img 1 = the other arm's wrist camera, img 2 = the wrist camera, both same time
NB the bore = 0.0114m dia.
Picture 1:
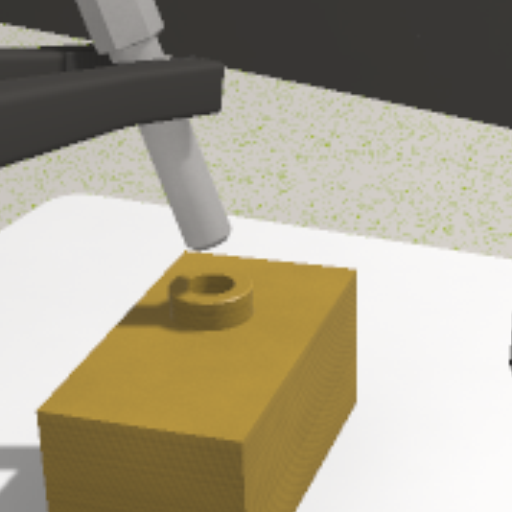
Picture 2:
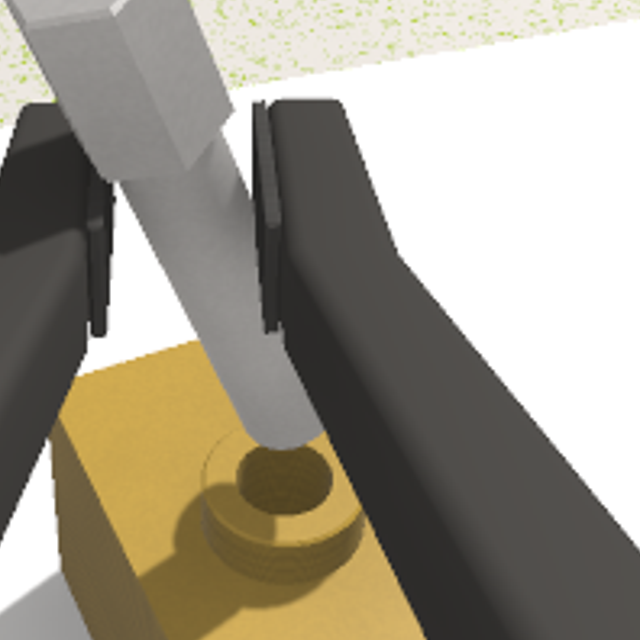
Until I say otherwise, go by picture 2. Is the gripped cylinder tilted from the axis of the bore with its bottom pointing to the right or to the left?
Right

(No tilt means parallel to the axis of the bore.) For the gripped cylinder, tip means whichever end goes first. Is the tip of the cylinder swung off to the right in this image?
Yes.

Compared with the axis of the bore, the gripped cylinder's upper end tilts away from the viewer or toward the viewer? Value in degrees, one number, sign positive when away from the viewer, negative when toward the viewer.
-10

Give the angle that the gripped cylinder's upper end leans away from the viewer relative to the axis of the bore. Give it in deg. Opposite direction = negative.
-10

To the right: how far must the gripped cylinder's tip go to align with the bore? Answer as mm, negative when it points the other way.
-0.6

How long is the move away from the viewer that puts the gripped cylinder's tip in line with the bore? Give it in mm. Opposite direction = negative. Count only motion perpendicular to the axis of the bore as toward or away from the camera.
-0.3

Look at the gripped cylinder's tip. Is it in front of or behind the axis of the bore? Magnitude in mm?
Behind, 0.3 mm
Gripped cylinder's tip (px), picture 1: (211, 243)
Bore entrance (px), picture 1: (210, 284)
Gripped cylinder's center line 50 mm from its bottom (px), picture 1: (130, 38)
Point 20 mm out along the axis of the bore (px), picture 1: (206, 203)
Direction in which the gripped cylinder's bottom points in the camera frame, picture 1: [0.35, 0.89, 0.30]
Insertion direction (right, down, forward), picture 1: [0.03, 0.91, 0.41]
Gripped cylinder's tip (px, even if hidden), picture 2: (292, 413)
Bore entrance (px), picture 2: (284, 477)
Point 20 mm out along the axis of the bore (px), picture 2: (289, 354)
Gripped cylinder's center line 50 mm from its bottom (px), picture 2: (152, 119)
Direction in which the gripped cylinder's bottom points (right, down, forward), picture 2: [0.28, 0.68, 0.68]
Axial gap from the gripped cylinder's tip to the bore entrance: 10.4 mm
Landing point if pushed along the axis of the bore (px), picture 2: (289, 475)
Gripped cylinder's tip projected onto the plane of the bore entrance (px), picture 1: (213, 284)
